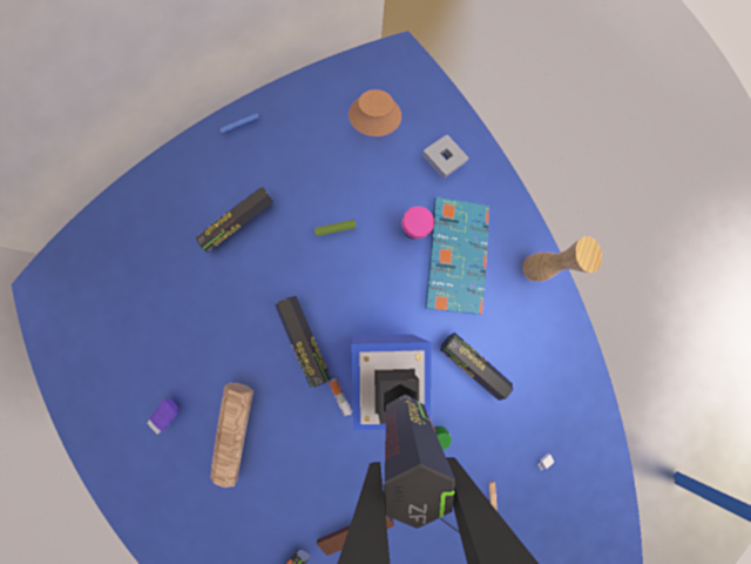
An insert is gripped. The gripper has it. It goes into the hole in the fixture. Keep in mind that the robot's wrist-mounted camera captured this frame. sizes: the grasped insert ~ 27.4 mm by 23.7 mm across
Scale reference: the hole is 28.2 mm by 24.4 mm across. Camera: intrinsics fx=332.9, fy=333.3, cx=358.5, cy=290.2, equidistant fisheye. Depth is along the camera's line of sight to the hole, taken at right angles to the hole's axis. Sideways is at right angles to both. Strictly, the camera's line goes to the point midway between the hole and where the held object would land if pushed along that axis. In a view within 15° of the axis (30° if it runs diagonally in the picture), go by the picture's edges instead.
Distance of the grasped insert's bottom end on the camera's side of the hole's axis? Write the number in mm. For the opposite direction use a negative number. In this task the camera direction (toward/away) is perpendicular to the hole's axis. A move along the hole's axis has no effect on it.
4.0

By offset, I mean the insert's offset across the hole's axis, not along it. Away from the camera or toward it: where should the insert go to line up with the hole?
Away from it

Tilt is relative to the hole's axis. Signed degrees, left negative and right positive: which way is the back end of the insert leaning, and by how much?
-4°

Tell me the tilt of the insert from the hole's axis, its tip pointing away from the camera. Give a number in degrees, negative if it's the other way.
3

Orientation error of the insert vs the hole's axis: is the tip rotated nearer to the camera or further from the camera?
Further
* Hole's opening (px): [399, 402]
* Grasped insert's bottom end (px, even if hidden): [404, 415]
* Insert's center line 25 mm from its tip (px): [407, 427]
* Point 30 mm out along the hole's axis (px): [405, 414]
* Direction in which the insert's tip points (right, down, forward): [0.08, 0.08, 0.99]
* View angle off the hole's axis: 17°

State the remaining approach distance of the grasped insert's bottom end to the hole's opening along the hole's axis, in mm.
Unclear from this far: probably 30 to 56 mm. A closer look would settle it.
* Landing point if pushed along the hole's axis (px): [397, 397]
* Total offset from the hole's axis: 4.1 mm
